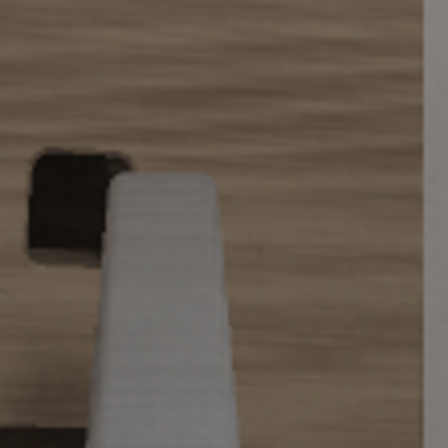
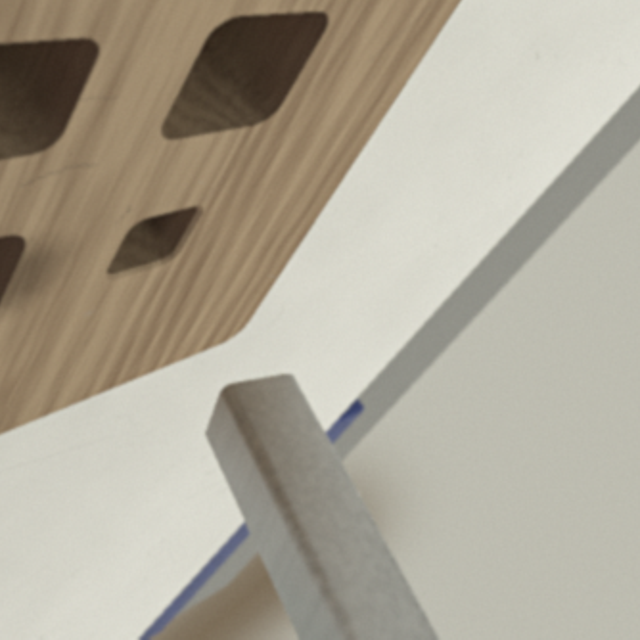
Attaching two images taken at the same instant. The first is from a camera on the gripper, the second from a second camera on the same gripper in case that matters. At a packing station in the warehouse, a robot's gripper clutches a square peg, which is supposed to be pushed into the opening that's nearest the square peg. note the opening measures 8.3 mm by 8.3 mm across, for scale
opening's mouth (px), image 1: x=80, y=210
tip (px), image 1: x=162, y=227
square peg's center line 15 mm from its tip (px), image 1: x=162, y=326
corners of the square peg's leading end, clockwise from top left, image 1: x=108, y=172, x=217, y=172, x=217, y=283, x=108, y=283
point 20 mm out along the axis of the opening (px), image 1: x=116, y=228
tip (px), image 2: x=249, y=403
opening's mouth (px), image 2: x=155, y=242
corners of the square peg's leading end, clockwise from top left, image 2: x=221, y=382, x=296, y=369, x=274, y=422, x=201, y=438
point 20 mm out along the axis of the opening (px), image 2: x=275, y=397
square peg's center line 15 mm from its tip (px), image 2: x=314, y=532
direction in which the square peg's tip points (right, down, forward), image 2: [-0.53, -0.62, 0.58]
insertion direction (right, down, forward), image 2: [-0.66, -0.70, 0.27]
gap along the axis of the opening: 18 mm
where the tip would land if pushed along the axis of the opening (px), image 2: x=142, y=266
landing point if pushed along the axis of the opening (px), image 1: x=124, y=211

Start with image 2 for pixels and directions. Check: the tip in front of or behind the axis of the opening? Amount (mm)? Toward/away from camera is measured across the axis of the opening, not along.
3 mm behind

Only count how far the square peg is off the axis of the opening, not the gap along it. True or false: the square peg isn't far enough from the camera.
False

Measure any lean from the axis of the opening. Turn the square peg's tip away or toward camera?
toward

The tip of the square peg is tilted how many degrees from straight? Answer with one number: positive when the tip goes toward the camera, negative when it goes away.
-18°

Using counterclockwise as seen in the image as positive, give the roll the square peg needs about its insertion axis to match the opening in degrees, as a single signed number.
-5

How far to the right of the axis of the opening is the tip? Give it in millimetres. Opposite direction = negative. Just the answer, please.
-2

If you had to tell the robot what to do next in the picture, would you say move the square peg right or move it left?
I'd say move it right.
